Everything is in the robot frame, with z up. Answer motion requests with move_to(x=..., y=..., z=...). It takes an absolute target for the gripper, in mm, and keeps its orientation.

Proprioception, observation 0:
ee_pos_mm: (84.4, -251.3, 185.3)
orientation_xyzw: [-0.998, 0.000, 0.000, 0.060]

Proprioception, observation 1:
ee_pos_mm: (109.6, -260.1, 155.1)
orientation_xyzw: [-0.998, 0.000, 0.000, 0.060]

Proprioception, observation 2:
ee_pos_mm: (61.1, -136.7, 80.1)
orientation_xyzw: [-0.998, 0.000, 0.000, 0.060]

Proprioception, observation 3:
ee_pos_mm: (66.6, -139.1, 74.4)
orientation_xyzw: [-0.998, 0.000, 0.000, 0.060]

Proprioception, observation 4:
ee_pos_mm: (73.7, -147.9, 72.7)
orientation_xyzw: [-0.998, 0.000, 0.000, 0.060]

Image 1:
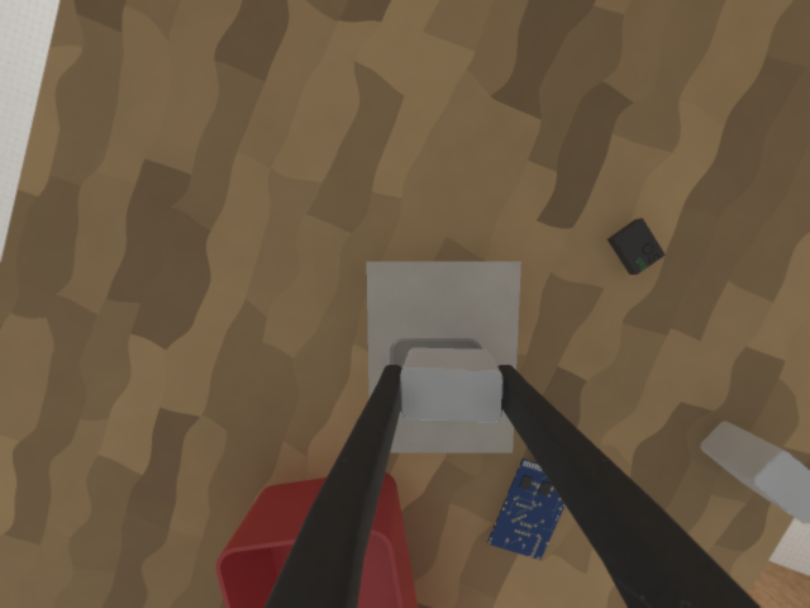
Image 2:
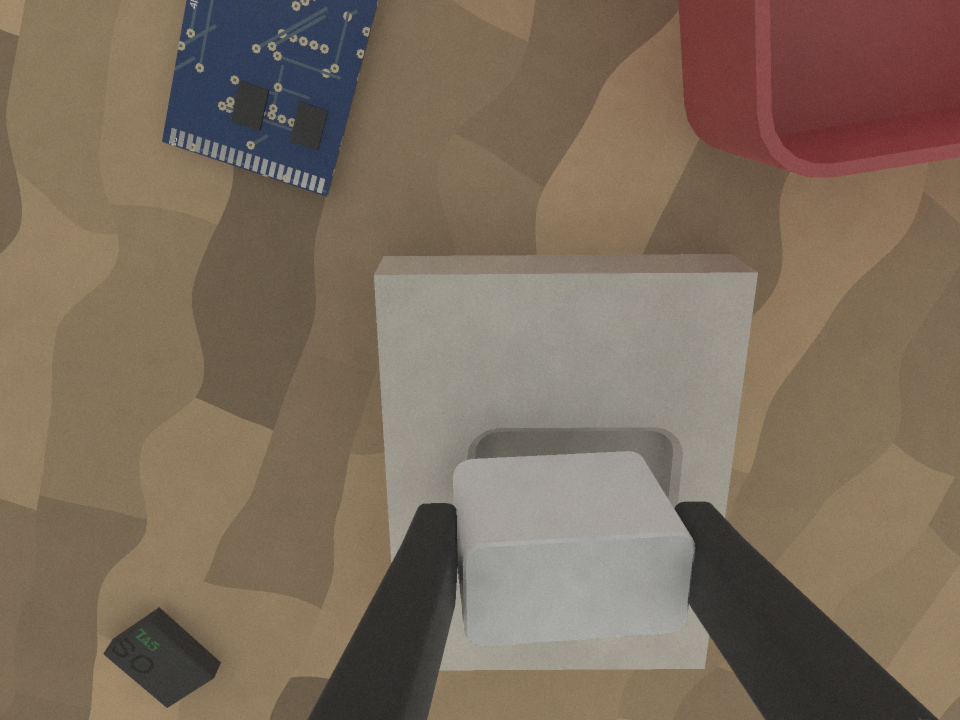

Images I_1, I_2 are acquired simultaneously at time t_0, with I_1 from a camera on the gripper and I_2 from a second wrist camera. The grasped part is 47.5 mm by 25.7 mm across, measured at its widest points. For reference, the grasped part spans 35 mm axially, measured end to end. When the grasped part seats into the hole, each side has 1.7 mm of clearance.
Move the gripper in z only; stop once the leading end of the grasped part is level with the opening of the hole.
move_to(x=73.7, y=-147.9, z=65.3)
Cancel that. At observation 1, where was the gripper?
(109.6, -260.1, 155.1)
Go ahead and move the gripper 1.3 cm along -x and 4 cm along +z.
move_to(x=60.7, y=-147.9, z=112.7)
